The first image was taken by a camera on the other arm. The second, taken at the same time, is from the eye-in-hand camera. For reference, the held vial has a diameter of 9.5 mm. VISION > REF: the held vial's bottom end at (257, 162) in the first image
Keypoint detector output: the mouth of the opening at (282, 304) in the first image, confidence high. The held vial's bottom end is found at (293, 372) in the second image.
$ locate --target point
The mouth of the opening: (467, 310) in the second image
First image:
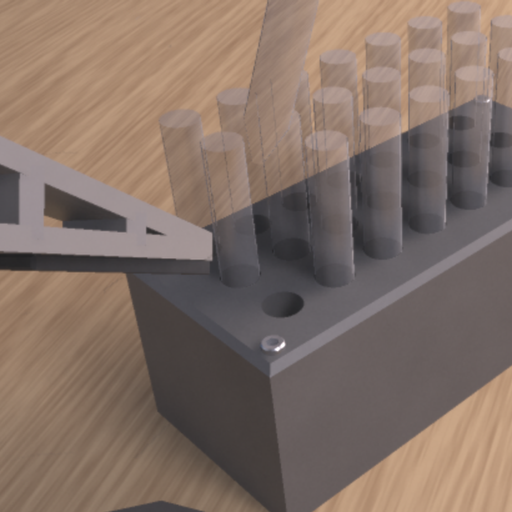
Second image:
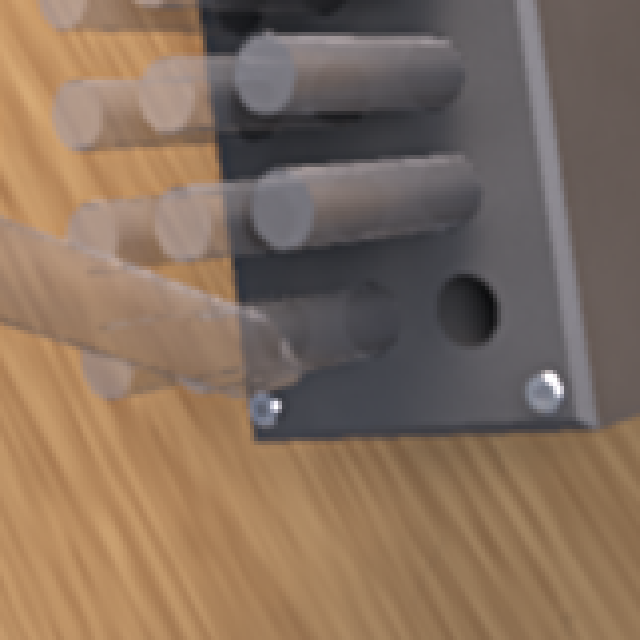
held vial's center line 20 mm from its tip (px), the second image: (183, 333)
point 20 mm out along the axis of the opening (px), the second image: (381, 329)
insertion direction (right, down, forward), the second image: [0.62, -0.01, 0.78]
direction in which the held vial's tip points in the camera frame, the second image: [0.59, 0.33, 0.74]
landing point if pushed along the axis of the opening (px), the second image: (471, 330)
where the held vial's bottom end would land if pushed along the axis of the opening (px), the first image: (274, 309)
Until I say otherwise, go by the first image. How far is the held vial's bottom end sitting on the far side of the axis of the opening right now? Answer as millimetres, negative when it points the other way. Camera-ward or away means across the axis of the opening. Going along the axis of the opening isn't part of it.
-1.7
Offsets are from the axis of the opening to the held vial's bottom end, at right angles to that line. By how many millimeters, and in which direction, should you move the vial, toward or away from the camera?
1.7 mm away from the camera
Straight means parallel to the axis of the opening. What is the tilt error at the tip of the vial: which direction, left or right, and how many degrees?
Left, 18°
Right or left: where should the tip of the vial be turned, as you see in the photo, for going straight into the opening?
right
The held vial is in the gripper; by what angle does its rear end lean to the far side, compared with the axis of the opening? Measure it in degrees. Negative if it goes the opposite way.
9
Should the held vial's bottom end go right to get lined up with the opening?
yes
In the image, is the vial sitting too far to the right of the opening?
No
